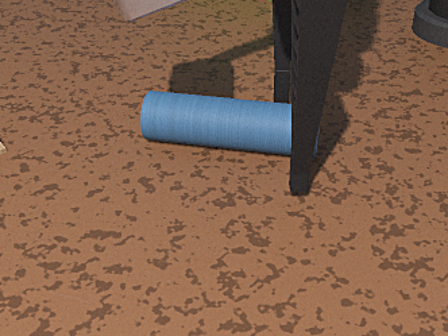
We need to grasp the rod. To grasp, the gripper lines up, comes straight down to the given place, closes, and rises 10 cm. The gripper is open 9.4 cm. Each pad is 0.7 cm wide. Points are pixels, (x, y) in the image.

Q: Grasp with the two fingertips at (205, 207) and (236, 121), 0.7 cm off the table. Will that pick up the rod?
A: Yes
